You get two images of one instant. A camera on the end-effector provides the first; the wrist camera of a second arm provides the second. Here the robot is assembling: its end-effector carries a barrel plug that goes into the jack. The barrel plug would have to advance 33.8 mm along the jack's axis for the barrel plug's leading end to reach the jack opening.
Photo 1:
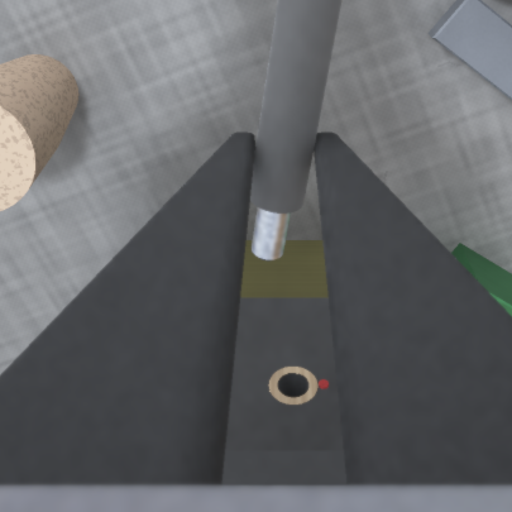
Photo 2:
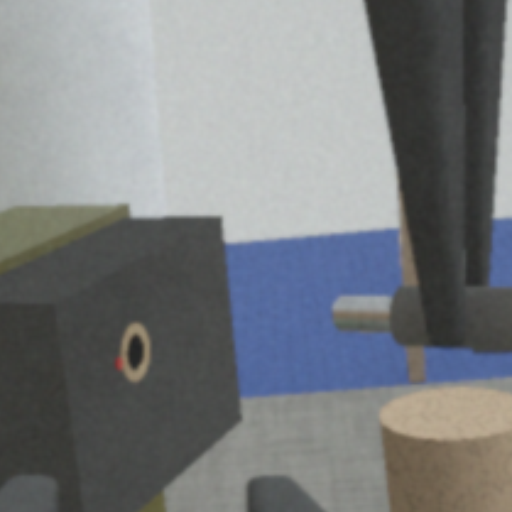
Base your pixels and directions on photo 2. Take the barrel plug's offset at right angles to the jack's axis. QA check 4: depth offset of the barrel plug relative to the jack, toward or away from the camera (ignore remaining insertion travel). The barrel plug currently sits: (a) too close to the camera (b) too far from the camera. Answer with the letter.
b
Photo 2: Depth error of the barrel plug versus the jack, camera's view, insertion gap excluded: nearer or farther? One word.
farther
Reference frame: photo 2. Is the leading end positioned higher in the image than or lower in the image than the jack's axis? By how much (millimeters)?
Higher, 7 mm
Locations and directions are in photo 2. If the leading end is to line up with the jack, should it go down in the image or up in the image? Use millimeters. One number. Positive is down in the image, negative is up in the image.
+7
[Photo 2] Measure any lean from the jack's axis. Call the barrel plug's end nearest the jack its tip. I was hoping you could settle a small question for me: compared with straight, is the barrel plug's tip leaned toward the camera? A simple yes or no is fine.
No
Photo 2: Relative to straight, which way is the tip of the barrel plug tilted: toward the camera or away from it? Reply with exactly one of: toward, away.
away
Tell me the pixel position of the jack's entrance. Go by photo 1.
[293, 385]
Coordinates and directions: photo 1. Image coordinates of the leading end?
[266, 253]
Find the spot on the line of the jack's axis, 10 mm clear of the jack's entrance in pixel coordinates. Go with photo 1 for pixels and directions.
[293, 343]
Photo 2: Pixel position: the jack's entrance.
[135, 352]
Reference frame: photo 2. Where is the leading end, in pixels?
[337, 313]
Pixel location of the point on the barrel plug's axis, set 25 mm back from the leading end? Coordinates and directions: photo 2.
[492, 318]
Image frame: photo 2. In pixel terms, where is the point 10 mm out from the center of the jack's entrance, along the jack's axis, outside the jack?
[189, 354]
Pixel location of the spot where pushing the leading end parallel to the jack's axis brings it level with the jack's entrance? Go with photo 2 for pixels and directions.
[144, 309]
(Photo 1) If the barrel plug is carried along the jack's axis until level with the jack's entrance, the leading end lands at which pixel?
[268, 410]
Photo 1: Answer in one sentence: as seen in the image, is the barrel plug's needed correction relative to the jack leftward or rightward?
Its needed correction is rightward.
